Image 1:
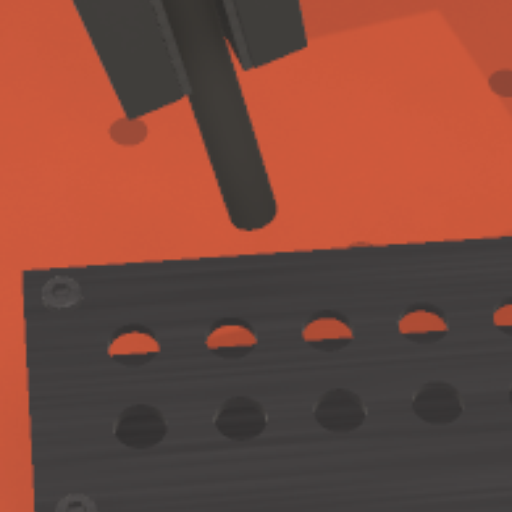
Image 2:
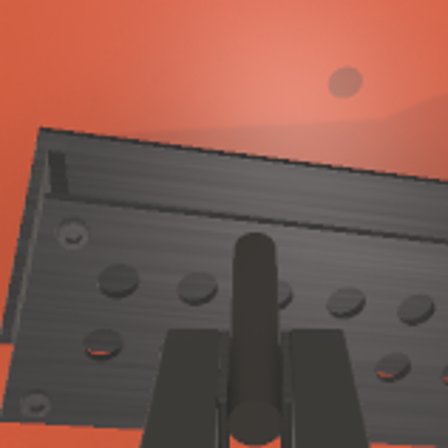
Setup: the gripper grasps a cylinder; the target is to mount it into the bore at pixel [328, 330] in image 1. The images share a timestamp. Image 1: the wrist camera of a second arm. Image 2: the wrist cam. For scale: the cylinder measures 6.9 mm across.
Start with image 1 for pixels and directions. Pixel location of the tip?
[253, 212]
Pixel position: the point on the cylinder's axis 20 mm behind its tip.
[218, 103]
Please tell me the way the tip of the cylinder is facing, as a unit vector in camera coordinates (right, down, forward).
[0.17, 0.50, 0.85]
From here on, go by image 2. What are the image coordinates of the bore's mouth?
[273, 296]
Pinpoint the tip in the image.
[255, 251]
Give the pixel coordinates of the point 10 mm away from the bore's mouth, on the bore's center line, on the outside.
[285, 332]
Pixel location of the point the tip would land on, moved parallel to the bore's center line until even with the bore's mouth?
[245, 220]
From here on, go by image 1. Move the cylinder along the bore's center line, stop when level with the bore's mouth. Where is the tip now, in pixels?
[253, 253]
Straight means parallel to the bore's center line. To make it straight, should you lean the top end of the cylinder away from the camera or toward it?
toward
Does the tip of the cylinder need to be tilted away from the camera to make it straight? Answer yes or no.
yes
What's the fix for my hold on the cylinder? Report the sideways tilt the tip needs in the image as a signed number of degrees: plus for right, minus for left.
-13°
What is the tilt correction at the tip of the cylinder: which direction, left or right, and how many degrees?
Left, 13°
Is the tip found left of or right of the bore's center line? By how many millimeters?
10.8 mm left
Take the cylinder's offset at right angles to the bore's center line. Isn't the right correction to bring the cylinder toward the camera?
Yes
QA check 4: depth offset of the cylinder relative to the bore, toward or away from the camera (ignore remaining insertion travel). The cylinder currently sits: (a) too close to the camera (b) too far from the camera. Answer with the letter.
b
